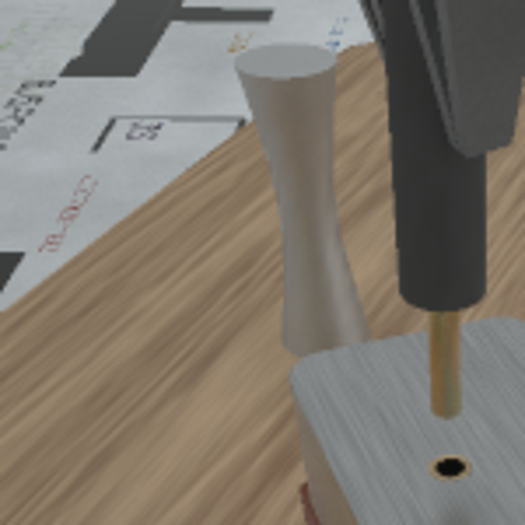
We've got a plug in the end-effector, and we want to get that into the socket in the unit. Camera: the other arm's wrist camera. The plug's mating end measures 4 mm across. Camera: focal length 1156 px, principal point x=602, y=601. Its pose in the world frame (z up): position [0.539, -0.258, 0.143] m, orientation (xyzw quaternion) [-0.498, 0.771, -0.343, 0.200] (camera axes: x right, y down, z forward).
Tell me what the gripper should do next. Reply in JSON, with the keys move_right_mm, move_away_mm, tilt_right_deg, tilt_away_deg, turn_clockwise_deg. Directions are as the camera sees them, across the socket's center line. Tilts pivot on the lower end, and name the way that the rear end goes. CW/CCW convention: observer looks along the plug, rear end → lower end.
{"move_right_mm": 0.0, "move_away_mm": 0.0, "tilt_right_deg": -2, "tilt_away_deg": 1, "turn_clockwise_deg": 0}
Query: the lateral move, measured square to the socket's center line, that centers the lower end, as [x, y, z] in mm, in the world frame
[0.0, 0.0, 0.0]
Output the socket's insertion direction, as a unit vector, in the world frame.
[0.00, 0.00, -1.00]
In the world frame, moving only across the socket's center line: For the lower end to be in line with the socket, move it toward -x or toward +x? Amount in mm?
0.0 mm
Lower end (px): x=446, y=413
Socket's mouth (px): x=450, y=467
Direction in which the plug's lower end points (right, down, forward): [-0.07, 0.72, 0.69]
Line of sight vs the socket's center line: 53.4°
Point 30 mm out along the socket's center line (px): x=436, y=265
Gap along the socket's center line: 9.0 mm
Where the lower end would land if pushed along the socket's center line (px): x=450, y=467
